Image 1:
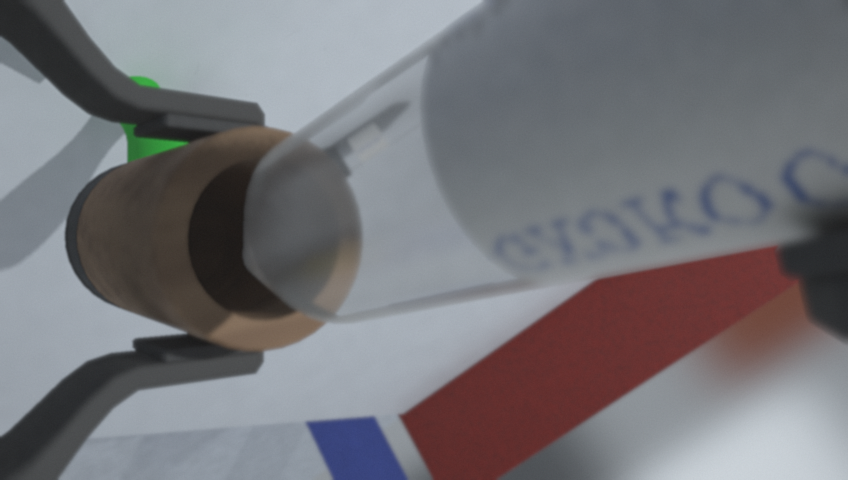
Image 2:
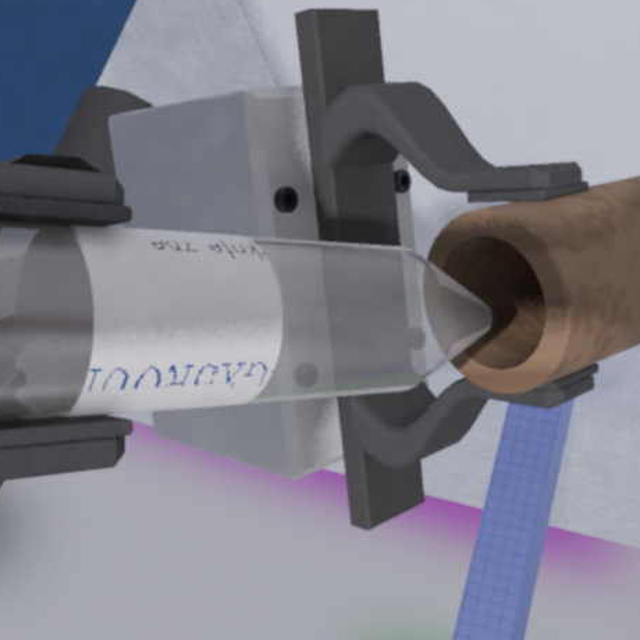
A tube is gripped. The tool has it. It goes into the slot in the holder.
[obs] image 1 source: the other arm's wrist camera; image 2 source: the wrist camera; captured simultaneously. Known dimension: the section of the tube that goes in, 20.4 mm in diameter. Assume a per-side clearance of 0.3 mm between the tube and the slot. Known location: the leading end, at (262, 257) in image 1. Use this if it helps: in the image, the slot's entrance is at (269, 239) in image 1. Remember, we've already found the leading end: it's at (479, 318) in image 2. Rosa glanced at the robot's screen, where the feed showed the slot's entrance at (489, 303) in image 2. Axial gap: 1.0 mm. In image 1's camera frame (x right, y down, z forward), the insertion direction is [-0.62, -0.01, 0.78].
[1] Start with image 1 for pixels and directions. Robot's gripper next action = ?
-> Swing the tube's back end 12.0° down in the image, pivoting on its leading end. Shift the tube 2.3 mm up in the image and 1.2 mm away from the camera. Then slide it straight in.
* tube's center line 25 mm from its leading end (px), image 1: (373, 210)
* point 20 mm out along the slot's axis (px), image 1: (353, 240)
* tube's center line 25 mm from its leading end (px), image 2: (358, 319)
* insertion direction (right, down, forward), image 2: [0.77, -0.20, 0.61]
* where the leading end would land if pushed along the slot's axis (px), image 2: (483, 316)
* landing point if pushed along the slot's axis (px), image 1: (259, 256)
